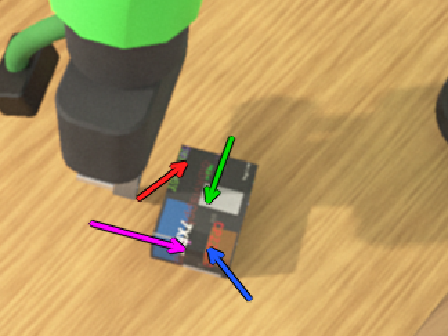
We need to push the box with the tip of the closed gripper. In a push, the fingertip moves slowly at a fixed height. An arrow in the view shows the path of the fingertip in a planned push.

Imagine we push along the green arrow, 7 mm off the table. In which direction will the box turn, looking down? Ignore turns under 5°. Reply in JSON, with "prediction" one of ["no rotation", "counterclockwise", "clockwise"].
{"prediction": "no rotation"}
